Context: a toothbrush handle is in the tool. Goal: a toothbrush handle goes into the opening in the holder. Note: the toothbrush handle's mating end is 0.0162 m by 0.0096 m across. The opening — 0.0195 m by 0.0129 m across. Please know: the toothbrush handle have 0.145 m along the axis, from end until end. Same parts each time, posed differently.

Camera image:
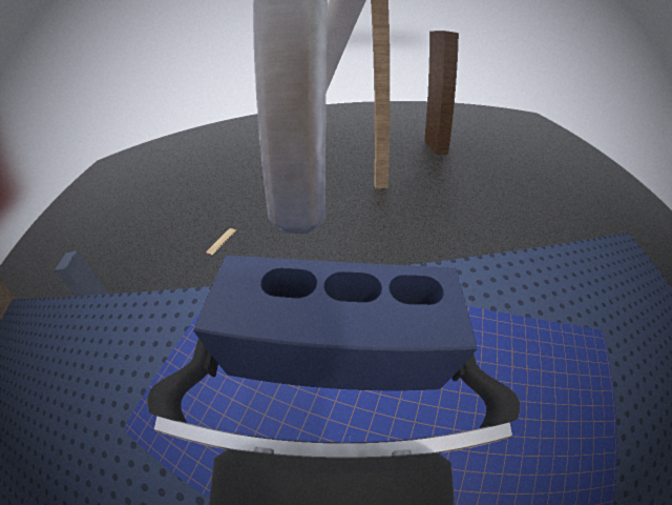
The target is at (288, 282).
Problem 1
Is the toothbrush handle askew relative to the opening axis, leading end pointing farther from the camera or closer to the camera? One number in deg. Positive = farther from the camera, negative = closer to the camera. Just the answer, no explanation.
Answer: -4

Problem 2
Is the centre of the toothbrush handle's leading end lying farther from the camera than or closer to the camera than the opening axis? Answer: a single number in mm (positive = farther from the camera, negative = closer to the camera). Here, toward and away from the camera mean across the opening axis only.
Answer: 1.4

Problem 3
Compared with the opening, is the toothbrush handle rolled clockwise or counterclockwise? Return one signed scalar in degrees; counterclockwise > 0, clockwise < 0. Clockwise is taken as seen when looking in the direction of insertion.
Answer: 0

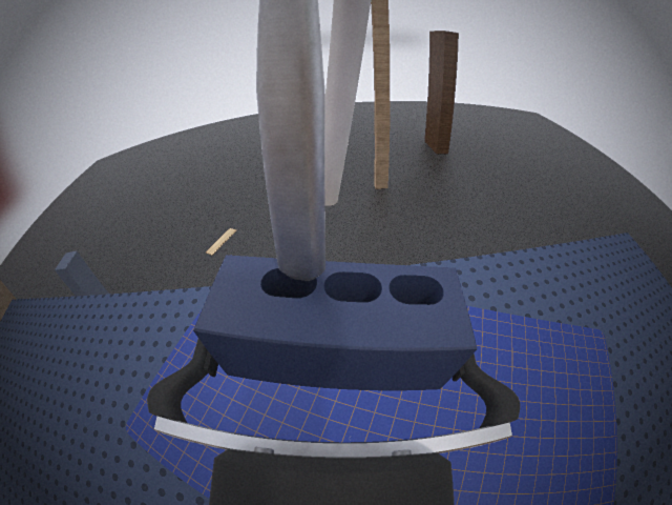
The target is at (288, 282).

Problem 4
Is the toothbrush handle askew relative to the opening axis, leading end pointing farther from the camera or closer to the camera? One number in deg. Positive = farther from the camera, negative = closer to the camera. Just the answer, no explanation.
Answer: -3

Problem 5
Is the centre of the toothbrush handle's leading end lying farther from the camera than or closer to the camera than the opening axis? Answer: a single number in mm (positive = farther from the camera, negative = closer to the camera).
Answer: 2.4

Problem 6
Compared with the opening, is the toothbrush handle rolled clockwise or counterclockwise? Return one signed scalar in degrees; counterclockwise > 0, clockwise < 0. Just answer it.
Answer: -6

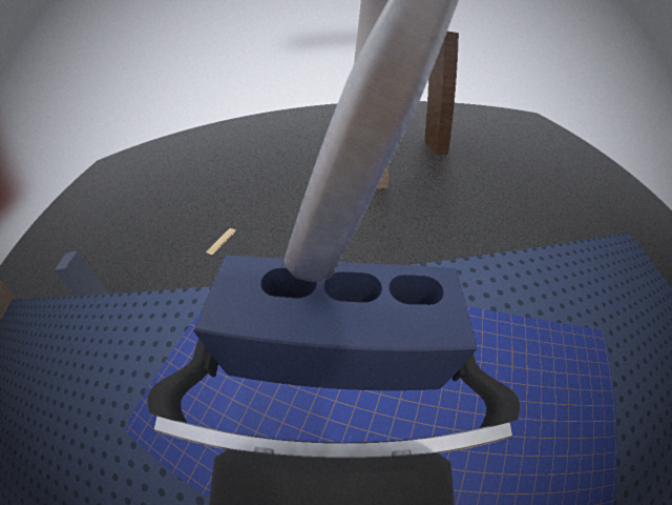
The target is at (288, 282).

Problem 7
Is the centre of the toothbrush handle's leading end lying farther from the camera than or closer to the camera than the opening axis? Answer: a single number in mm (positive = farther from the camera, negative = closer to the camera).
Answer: -1.6

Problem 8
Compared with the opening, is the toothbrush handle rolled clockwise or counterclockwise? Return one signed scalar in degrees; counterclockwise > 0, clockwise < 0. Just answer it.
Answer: 5

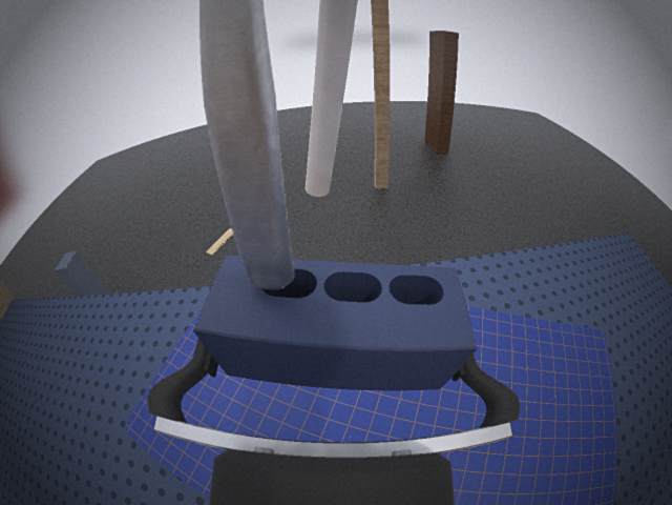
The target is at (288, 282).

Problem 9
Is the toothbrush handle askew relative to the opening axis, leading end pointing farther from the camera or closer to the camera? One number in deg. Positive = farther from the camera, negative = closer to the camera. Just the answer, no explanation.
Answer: 0

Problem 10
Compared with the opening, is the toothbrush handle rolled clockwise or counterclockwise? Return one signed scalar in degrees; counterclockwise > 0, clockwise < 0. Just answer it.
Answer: 2

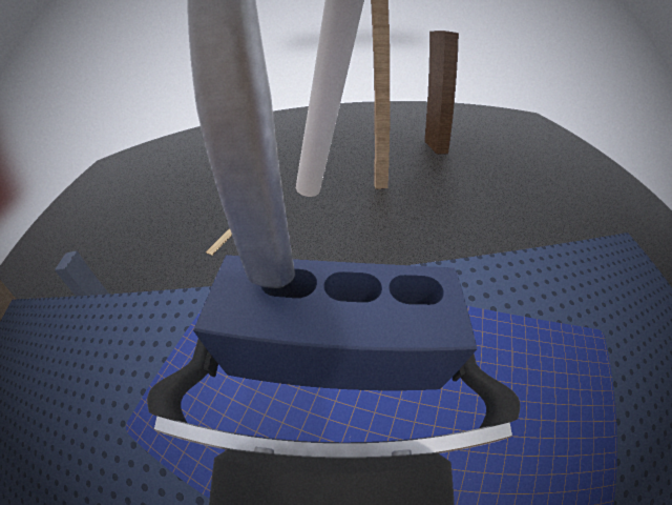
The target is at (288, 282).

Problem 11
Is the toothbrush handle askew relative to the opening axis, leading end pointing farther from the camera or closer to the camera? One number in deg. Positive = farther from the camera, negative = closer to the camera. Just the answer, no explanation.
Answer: 4

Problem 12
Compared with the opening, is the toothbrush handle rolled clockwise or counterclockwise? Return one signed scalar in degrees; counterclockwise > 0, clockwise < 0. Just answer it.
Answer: 0

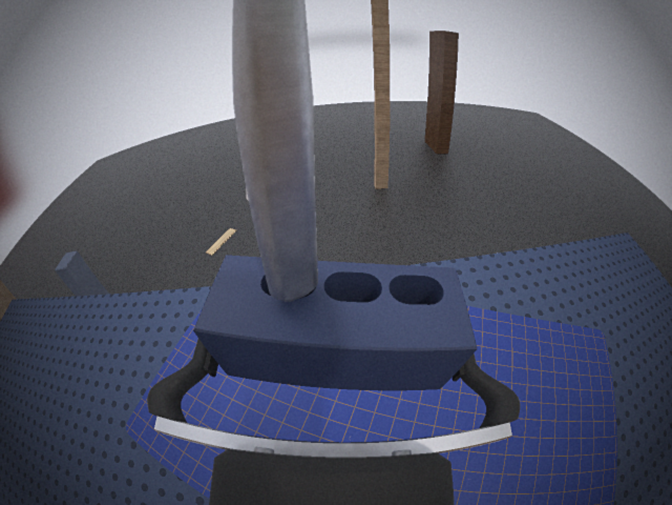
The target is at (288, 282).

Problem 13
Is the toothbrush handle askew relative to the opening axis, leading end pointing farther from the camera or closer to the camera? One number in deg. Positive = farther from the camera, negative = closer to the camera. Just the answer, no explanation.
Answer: 0

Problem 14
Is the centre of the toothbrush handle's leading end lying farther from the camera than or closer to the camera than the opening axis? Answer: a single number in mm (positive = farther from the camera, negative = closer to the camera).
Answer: -5.0

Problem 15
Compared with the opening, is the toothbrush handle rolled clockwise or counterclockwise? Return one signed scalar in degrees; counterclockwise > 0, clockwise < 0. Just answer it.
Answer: 33

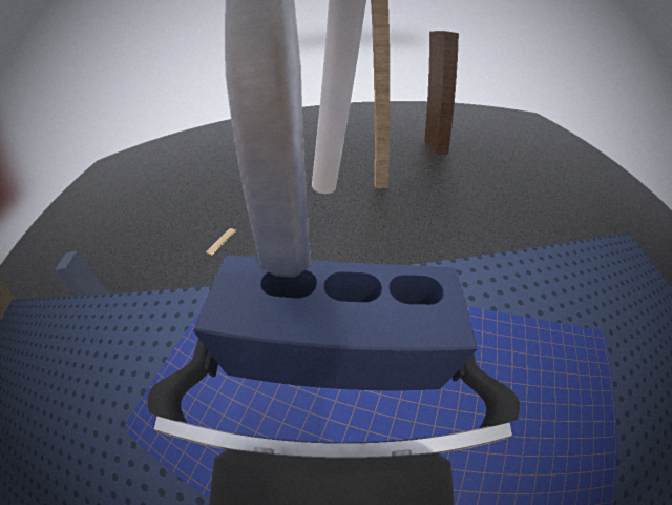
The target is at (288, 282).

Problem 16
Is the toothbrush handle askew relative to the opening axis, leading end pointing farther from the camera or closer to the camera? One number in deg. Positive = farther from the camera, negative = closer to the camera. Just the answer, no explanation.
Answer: 0

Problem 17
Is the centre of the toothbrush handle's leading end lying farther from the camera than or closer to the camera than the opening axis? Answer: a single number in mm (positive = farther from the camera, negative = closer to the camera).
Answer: 0.0

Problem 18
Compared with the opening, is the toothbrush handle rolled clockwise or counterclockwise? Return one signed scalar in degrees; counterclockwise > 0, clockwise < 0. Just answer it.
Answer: 0

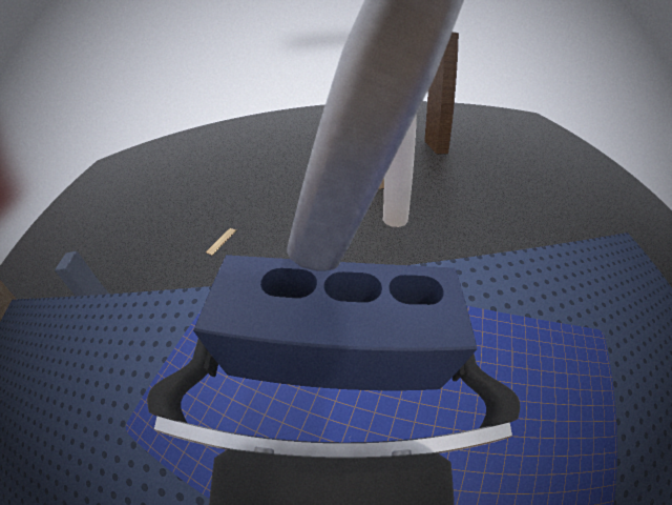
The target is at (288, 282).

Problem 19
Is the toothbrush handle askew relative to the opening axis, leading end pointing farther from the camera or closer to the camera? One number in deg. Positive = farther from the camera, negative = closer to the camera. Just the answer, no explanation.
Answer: 12

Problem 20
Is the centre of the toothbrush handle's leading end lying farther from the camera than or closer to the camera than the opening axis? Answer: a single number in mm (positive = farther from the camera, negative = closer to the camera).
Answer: -2.6

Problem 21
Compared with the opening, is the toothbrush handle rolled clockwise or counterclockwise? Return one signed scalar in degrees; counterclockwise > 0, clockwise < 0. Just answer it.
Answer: 0
